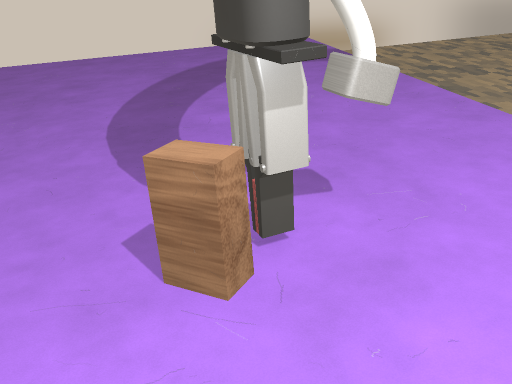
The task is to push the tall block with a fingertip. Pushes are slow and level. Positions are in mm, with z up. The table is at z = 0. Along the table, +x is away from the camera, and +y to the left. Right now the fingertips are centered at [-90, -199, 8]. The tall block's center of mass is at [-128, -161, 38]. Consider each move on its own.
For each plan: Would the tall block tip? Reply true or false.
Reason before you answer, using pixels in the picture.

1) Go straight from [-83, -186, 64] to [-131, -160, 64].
Center of mass: [201, 218]
Path: [246, 141] to [192, 173]
The push is 64 mm up, and the edge of the base is 14 mm past the center of mass.
Tipping takes table friction over about 0.2, and most tables have more.
Answer: true

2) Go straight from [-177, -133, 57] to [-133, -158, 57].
Center of mass: [201, 218]
Path: [122, 233] to [190, 190]
The push is 57 mm up, and the edge of the base is 14 mm past the center of mass.
Tipping takes table friction over about 0.2, and most tables have more.
Answer: true
